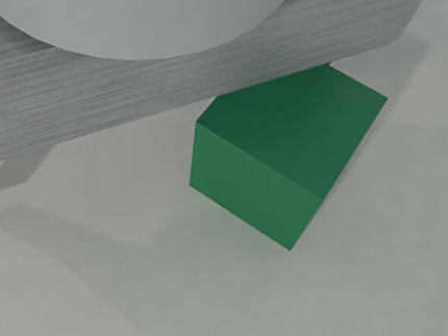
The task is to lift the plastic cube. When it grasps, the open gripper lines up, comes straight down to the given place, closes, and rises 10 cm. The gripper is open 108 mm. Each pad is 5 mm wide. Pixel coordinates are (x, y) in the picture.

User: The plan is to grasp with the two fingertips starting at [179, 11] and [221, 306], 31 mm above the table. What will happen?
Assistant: A finger catches its edge, and pushes it aside.
